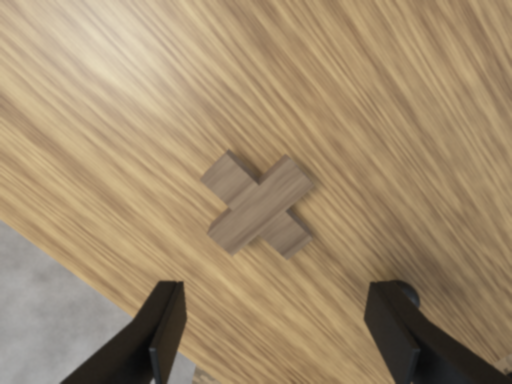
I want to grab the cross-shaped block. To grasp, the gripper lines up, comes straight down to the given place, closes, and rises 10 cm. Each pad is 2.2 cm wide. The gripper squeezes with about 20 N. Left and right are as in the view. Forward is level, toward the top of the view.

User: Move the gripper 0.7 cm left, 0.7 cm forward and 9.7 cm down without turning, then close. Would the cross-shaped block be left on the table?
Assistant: No

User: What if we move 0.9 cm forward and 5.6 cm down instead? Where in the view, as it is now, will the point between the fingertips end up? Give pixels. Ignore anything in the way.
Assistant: [269, 226]

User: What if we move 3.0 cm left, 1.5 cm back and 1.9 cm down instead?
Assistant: [218, 296]

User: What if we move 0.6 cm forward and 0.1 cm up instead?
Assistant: [276, 291]

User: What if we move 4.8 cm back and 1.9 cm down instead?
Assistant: [271, 343]

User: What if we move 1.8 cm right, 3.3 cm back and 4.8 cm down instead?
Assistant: [295, 288]

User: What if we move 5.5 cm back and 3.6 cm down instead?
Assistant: [269, 328]

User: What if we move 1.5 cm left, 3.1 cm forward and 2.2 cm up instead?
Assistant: [239, 271]

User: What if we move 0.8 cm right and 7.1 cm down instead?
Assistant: [279, 228]
